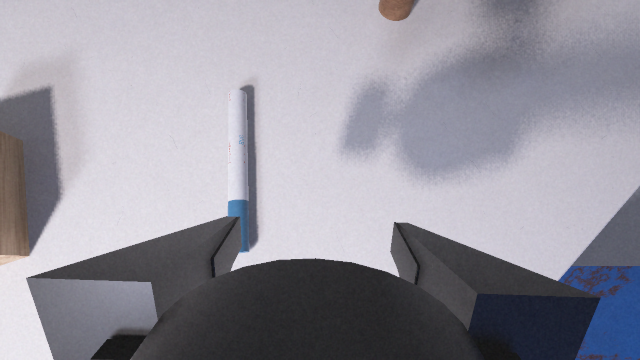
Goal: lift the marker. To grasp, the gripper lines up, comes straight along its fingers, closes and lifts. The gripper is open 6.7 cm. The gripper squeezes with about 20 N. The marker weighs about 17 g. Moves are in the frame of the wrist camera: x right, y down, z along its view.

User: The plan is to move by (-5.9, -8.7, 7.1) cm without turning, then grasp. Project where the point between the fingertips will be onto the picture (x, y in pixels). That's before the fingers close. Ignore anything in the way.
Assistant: (233, 90)

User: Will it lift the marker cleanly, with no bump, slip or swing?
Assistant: No
